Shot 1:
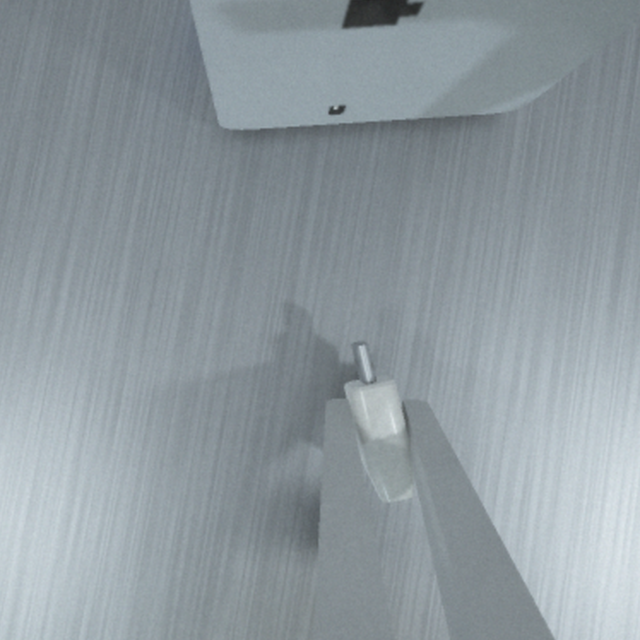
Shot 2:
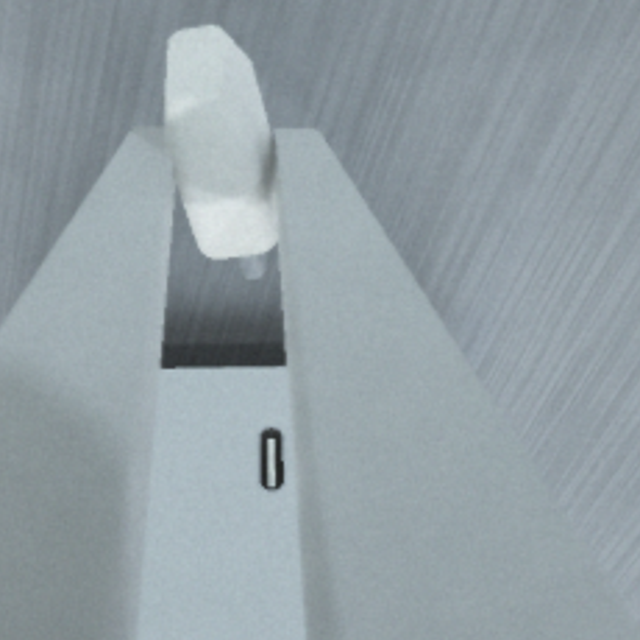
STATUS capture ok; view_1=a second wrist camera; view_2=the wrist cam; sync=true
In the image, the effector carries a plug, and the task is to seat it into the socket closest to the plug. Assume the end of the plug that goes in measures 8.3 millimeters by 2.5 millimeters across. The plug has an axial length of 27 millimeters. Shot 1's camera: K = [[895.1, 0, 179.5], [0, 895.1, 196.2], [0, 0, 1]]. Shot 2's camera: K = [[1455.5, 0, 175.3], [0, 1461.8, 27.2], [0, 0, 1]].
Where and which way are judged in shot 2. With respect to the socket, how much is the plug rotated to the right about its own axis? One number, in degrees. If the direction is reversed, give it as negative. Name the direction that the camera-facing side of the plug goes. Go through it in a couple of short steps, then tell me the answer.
Across its tip, its midline runs from (241, 250) to (265, 247)
Matched to the socket, that would run from (241, 250) to (265, 247)
So it's rolled about 0°
Final answer: 0

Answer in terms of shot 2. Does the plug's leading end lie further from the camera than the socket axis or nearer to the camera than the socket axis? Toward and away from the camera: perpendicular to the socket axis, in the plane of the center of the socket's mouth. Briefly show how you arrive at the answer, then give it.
Shot 2: tip at (253, 248), socket at (271, 459)
Shot 1: tip at (359, 342), socket at (336, 110)
Let g be the gap along the axis, d the offset away from shot 2's camera, and s the offset to the right in shot 2
s ≈ -0.9 mm
In shot 2 it looks 20.7 mm out along the axis: 0.51 g + 0.86 d = 20.7
In shot 1 it looks 42.2 mm out along the axis: 0.98 g + 0.21 d - 0.01 s = 42.2
Solving: g = 43.4 mm, d = -1.7 mm
Final answer: Nearer

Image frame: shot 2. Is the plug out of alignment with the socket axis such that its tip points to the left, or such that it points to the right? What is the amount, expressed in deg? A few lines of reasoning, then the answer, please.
Tip at (253, 248)
20 mm back along its center line: (212, 115)
If it were straight, that would be at (246, 112)
The difference has a component of 34.5 px to the left
At about 10.67 px/mm, that's 34.5 / 10.67 = 3.2 mm
Its back end leans asin(3.2 / 20) = 9° that way, so its tip points to the right
Final answer: Right, 9 degrees

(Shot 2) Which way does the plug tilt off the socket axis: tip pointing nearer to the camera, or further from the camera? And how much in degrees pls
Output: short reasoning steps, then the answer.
If it were straight, the plug would be seen about 39° from end-on
It's seen about 40° from end-on
Its back end leans 40 - 39 = 1° further from the camera, so its tip points nearer to the camera
Final answer: Nearer, 1 degree
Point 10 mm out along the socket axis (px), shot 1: (340, 162)
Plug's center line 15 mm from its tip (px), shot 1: (378, 426)
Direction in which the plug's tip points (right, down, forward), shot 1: [-0.21, -0.97, 0.14]
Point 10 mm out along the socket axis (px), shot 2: (269, 413)
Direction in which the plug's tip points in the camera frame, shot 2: [0.23, 0.72, 0.65]
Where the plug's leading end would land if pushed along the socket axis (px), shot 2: (264, 473)
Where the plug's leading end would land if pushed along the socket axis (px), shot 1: (342, 107)

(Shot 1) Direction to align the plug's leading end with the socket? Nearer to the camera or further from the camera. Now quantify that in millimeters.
Further, 1.9 mm
